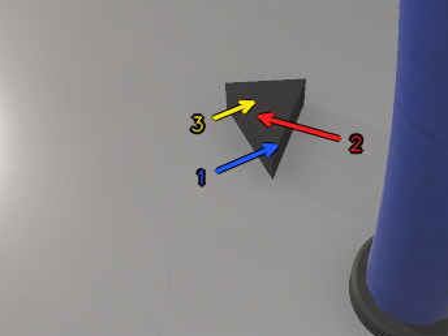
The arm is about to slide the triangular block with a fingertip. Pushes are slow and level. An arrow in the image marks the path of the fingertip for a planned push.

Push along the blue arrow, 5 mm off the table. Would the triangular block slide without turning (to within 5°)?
No.
